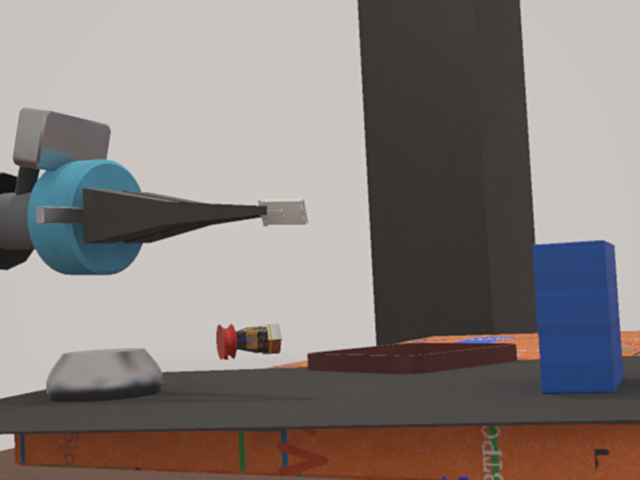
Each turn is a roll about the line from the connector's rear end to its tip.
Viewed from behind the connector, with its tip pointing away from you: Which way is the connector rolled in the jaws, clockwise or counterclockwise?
clockwise
